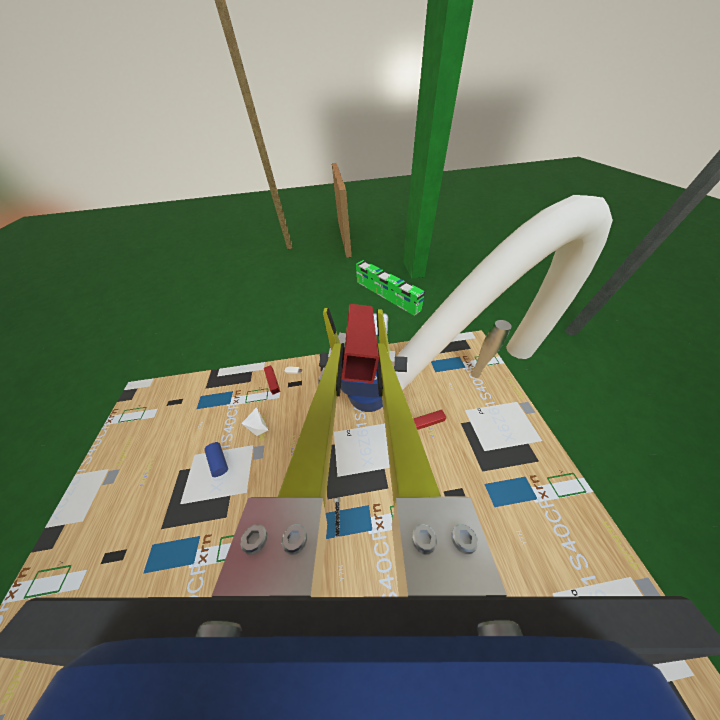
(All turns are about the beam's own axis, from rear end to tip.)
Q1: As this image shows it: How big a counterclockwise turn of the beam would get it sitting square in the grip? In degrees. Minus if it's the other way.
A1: 8
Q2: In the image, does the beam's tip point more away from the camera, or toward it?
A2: Away
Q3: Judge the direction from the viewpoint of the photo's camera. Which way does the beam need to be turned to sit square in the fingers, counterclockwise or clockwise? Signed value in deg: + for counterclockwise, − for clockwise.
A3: 8
